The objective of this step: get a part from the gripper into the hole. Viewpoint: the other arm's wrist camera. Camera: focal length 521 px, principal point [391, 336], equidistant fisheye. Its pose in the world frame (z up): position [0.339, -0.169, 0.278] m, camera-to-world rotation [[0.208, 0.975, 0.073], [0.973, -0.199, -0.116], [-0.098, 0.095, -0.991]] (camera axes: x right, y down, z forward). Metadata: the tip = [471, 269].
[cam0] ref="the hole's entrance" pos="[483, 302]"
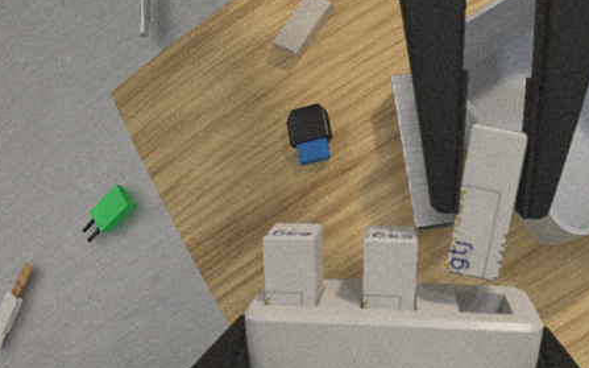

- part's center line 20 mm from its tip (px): [484, 207]
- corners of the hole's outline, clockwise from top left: [454, 291], [504, 293], [514, 314], [459, 312]
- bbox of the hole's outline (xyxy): [454, 291, 514, 314]
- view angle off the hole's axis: 68°
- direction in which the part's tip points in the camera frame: [-0.14, 0.88, 0.45]
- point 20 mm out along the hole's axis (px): [489, 241]
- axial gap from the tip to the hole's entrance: 10.5 mm
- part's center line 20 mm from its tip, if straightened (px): [477, 206]
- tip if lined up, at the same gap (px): [486, 271]
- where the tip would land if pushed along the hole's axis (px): [468, 301]
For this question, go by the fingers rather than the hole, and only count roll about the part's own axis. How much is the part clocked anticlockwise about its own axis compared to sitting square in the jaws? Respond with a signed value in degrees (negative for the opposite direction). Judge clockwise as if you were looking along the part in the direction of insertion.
-8
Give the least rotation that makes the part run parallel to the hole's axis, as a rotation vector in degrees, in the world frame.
[2, 0, 6]
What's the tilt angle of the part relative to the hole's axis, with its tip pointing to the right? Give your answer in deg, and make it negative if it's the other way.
-6
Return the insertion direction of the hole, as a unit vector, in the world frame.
[0.89, -0.26, -0.36]
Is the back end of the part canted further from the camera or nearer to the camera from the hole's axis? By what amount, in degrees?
1° further
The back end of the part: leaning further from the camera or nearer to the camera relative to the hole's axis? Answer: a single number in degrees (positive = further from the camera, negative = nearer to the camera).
1
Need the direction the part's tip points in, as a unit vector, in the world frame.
[0.87, -0.37, -0.34]
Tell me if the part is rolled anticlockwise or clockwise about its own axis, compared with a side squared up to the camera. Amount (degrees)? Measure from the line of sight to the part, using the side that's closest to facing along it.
2° anticlockwise
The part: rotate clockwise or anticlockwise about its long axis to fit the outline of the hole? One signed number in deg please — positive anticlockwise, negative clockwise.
8
